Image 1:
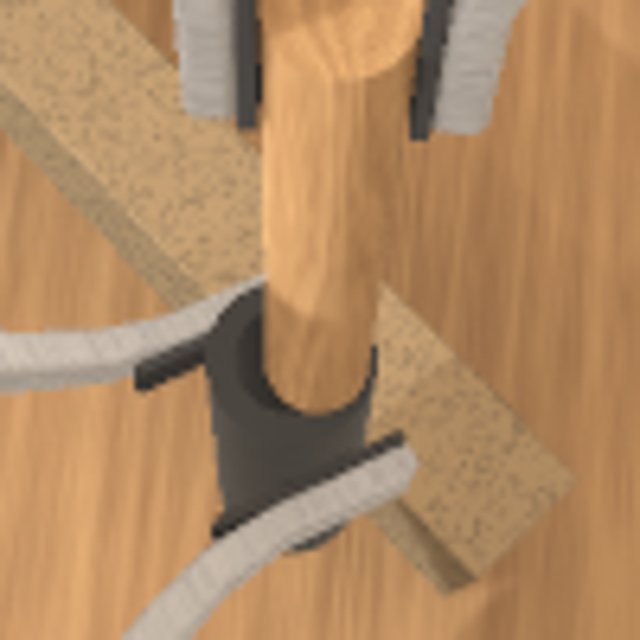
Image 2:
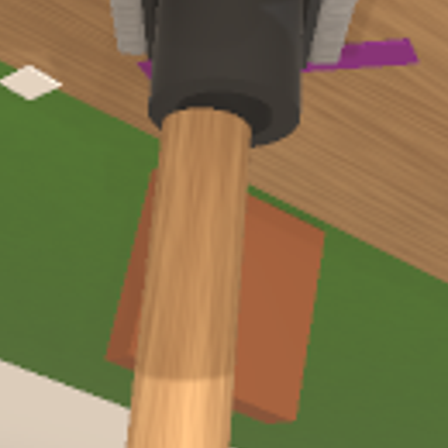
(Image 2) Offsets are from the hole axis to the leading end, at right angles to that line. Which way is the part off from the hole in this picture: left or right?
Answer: left

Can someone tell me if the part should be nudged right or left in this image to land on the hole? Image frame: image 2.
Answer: It should be nudged right.

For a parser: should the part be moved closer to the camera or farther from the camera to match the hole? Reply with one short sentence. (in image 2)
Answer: It should be moved closer to the camera.
